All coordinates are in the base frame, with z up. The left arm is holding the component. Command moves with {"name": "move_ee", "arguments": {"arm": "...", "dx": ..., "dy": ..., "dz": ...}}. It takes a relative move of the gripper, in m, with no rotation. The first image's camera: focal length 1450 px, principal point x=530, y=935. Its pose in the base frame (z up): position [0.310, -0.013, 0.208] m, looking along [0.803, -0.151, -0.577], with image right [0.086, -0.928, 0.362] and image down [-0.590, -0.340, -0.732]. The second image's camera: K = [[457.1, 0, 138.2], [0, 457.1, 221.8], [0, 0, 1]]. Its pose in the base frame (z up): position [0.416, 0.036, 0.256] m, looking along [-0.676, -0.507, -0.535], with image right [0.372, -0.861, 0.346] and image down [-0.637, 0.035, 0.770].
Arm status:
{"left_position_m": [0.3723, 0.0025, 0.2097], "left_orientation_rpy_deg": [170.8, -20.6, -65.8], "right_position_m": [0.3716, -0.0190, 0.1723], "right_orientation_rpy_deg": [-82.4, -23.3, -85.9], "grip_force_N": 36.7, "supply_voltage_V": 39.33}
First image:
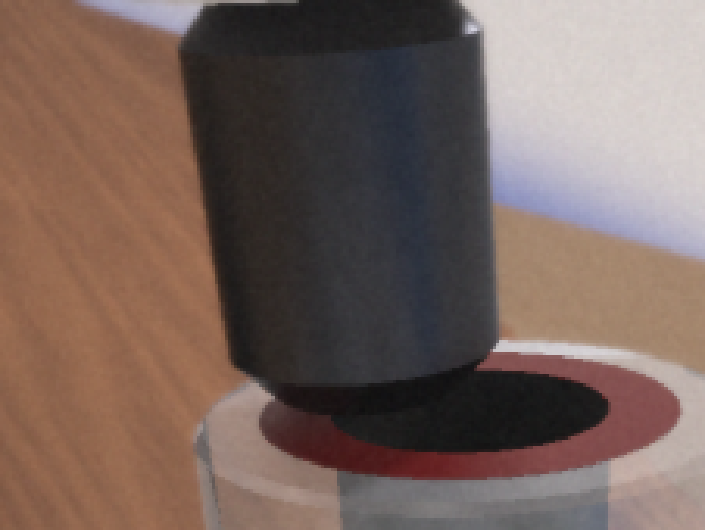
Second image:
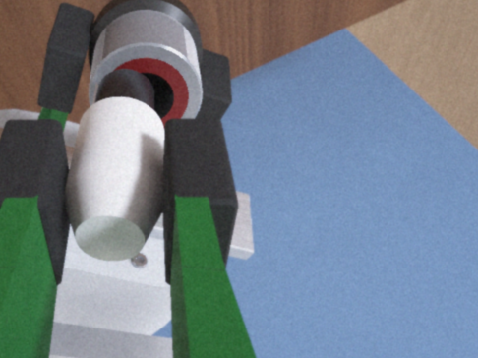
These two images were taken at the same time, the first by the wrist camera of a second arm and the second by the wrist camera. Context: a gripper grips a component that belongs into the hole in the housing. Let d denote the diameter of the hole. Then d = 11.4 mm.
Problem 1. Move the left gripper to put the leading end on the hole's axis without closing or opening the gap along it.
{"name": "move_ee", "arguments": {"arm": "left", "dx": -0.0007, "dy": -0.0039, "dz": 0.0016}}
